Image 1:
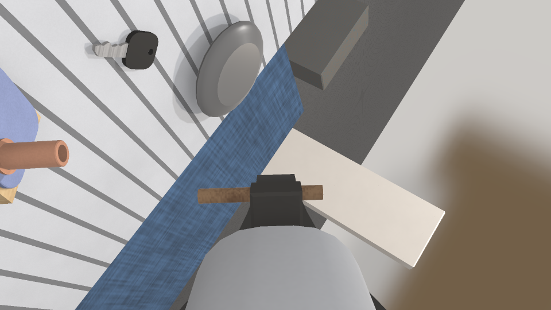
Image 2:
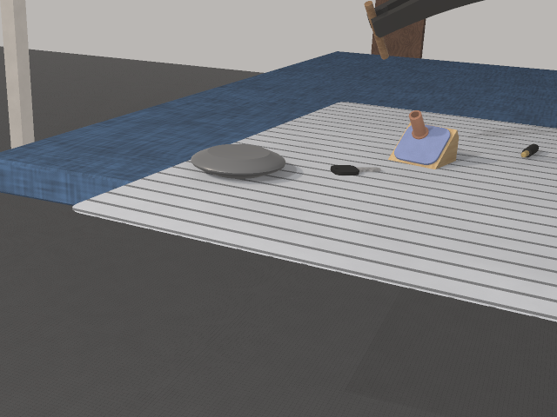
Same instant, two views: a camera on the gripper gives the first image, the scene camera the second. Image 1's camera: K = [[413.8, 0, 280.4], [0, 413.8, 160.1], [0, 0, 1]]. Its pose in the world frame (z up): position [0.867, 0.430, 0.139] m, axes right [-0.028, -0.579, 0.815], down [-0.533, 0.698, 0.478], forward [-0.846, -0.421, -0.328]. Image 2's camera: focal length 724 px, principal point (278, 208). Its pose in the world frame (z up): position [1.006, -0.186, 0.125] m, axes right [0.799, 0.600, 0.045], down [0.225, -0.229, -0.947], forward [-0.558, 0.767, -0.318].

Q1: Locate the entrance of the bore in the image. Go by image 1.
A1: (62, 153)

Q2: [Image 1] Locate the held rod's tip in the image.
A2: (198, 196)

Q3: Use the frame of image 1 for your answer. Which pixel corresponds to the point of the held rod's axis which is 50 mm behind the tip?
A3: (307, 192)

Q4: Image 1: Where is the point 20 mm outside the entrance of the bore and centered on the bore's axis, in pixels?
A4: (109, 150)

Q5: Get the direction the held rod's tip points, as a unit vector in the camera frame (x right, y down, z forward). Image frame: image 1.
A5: [-1.00, 0.03, -0.01]

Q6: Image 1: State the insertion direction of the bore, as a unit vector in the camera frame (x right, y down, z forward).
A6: [-1.00, 0.06, 0.00]

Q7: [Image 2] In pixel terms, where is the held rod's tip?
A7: (385, 56)

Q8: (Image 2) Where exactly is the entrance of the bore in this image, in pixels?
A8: (415, 114)

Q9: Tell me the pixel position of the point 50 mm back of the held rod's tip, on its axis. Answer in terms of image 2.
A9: (370, 10)

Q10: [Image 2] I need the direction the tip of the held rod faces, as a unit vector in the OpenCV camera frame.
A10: [0.34, 0.62, 0.71]

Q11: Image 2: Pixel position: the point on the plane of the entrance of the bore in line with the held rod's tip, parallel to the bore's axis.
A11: (398, 101)

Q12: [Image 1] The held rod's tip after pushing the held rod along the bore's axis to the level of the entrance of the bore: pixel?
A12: (79, 203)

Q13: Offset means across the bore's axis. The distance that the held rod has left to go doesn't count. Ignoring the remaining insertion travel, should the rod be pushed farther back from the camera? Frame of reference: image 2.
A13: No.

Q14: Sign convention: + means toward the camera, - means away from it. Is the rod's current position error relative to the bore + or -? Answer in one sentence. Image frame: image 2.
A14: The error is -.

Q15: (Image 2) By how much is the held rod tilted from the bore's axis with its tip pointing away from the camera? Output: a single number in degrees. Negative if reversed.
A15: -1.5

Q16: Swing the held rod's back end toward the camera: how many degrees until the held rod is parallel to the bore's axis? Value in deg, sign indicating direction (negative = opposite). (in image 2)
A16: +1.5

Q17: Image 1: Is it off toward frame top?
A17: No

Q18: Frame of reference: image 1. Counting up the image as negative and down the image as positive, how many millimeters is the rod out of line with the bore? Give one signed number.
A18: +22 mm
